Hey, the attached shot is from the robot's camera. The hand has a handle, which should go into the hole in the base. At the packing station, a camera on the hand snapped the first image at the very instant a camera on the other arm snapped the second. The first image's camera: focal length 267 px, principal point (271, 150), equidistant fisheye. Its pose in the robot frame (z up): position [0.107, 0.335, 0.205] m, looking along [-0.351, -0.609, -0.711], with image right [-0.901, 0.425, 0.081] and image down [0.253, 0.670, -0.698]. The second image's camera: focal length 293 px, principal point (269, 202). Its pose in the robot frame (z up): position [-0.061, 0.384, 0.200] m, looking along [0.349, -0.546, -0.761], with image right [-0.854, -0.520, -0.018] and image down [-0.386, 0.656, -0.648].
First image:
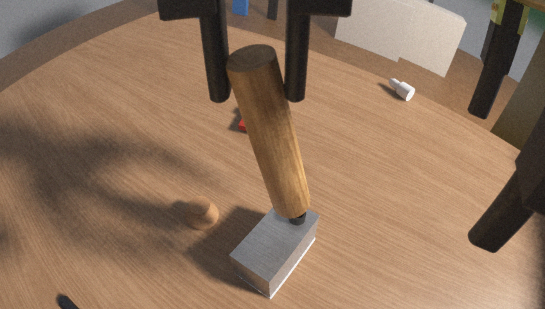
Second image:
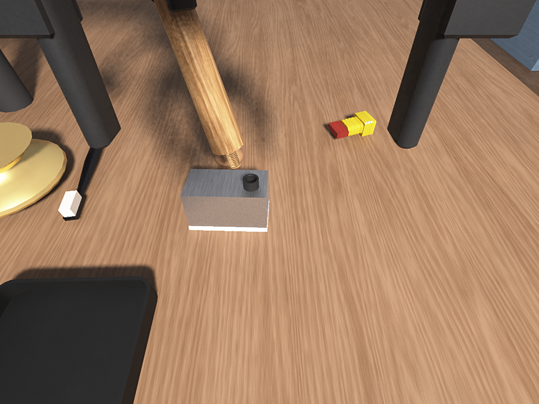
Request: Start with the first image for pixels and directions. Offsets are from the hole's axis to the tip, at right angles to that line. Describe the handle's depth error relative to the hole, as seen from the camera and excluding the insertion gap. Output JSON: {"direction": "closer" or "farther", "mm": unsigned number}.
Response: {"direction": "closer", "mm": 10}
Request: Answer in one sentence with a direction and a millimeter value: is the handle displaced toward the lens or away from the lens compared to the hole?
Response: It is displaced 10 mm toward the lens.
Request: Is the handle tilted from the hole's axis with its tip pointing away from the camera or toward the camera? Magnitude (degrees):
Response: 10.4° away
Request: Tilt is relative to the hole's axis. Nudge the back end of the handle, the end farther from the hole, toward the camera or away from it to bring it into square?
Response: Away from it
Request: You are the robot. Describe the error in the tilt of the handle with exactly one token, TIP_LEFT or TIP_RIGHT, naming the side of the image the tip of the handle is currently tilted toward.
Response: TIP_RIGHT
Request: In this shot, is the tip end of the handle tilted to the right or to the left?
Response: It's tilted to the right.
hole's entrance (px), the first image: (297, 212)
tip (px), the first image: (294, 212)
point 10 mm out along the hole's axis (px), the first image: (298, 204)
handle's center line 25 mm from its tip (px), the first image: (289, 194)
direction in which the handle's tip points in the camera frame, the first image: [0.19, 0.62, 0.76]
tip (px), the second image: (235, 165)
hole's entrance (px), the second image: (250, 178)
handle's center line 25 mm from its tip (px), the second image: (223, 134)
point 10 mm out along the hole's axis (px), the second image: (249, 167)
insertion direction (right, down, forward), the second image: [0.01, 0.73, 0.69]
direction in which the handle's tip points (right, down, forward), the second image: [0.24, 0.75, 0.61]
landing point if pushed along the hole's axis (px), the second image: (237, 180)
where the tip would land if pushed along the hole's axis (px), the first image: (293, 223)
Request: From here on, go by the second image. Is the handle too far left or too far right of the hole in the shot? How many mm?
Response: Left, 10 mm
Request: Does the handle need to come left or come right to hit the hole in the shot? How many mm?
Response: Right, 10 mm
